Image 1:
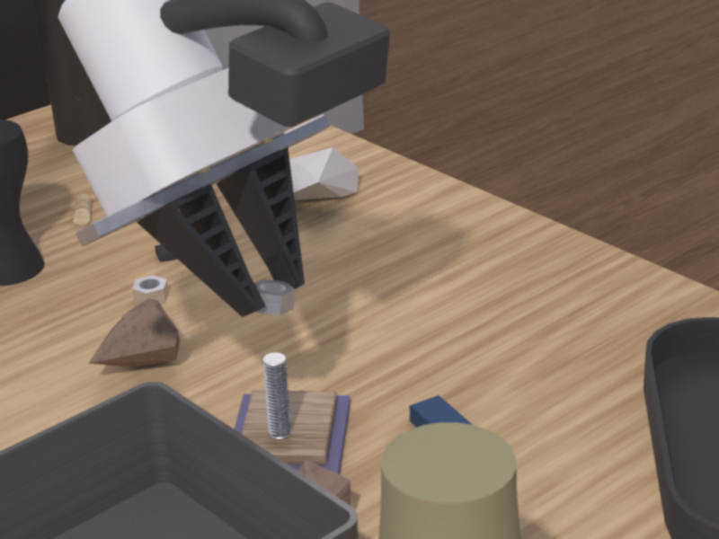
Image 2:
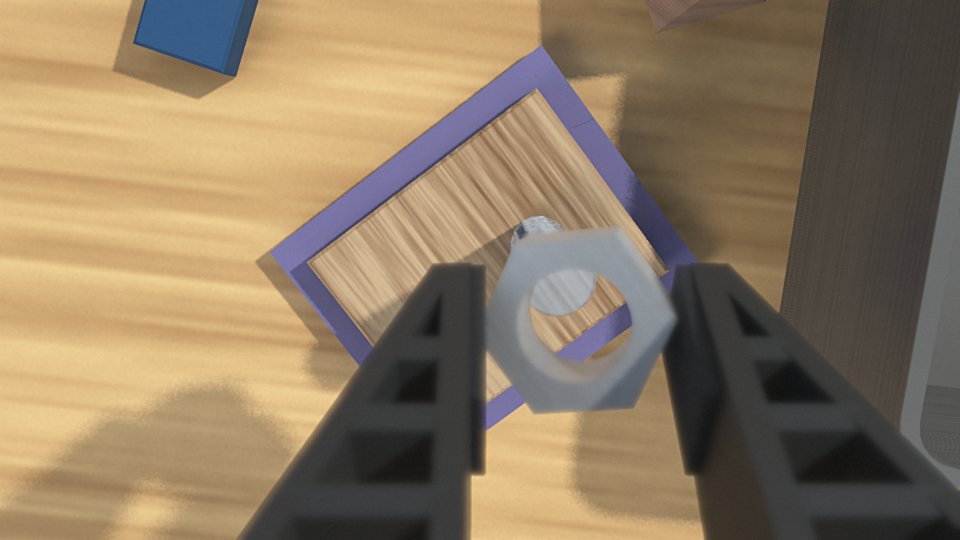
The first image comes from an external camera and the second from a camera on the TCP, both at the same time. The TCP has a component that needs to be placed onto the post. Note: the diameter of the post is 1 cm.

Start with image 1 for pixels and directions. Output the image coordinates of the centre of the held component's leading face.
(271, 306)
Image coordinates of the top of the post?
(274, 358)
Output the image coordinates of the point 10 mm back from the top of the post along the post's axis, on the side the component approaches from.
(272, 338)
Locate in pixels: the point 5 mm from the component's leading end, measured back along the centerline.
(272, 295)
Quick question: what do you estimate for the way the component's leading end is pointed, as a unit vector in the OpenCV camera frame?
[-0.09, 0.93, 0.35]
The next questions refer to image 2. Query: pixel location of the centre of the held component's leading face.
(582, 309)
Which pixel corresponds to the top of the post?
(557, 279)
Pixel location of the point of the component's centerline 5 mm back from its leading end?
(577, 319)
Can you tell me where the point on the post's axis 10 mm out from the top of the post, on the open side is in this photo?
(564, 293)
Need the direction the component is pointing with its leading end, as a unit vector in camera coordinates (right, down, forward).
[0.19, -0.15, 0.97]
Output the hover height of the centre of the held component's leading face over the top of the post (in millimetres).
25
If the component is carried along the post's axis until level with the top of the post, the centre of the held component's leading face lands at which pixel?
(560, 272)
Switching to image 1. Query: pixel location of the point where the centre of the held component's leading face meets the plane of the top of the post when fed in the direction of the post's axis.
(275, 359)
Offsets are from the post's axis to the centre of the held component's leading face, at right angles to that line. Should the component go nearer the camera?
No
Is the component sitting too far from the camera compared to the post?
No
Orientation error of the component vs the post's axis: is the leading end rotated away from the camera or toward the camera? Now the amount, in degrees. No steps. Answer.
7.9° toward
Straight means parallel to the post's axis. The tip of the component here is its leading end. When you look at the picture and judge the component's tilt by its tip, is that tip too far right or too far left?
The tip is too far left.
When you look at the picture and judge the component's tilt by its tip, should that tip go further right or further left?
The tip should go further right.
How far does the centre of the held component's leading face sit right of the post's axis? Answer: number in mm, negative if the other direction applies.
0
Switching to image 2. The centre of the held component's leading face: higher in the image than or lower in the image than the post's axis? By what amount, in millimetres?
1 mm higher
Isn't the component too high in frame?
Yes
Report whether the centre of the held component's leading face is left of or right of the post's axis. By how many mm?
0 mm
